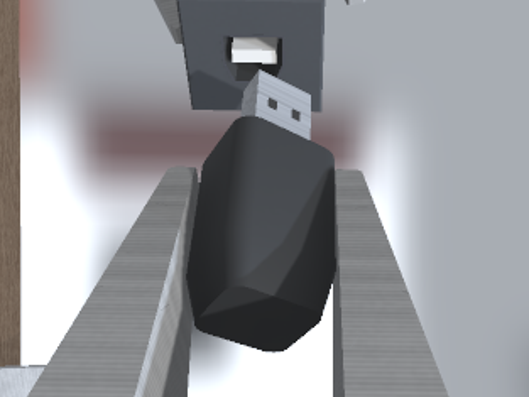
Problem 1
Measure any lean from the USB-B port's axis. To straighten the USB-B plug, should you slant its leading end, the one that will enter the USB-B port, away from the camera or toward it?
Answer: away
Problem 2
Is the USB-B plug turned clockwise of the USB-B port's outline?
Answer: Yes.
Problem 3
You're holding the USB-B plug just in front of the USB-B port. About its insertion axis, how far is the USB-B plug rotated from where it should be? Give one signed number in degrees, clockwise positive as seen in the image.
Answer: +32°
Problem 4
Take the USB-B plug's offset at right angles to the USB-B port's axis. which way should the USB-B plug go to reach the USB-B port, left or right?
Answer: left
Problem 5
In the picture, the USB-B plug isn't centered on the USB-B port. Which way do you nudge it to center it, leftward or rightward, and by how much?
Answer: Leftward, 3.1 mm
